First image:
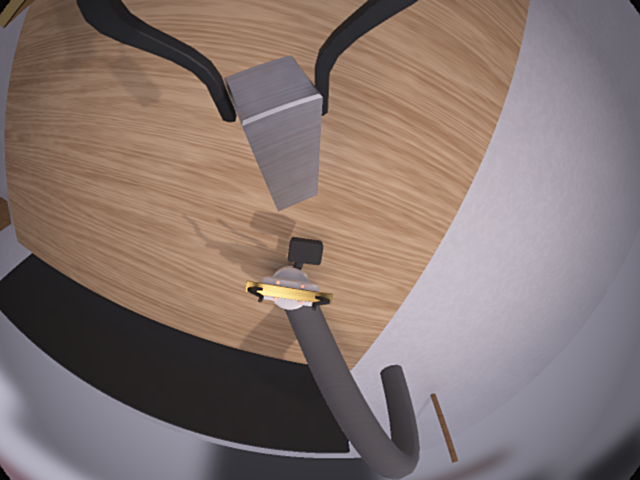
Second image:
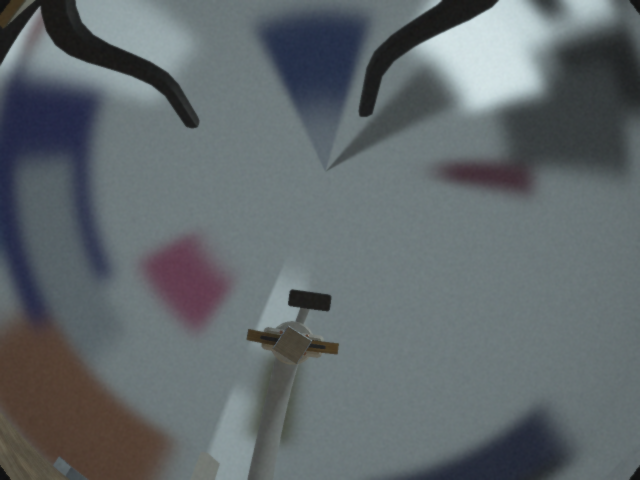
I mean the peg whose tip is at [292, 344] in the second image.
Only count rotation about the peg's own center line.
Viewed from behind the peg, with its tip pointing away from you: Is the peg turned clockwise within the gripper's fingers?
No
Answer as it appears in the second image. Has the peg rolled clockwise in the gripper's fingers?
Yes
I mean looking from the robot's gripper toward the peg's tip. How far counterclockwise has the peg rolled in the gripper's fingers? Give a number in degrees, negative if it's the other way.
24
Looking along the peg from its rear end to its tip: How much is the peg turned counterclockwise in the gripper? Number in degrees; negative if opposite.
24
